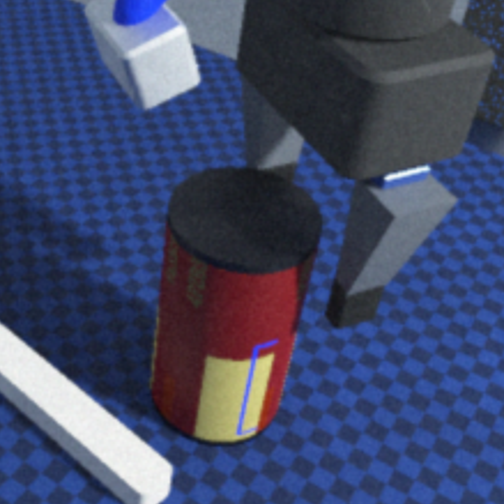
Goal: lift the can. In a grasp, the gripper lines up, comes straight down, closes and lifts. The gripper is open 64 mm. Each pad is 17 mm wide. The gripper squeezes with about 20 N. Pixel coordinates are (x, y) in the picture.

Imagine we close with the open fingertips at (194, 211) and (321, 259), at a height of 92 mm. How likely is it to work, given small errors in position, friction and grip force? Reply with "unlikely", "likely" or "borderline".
borderline
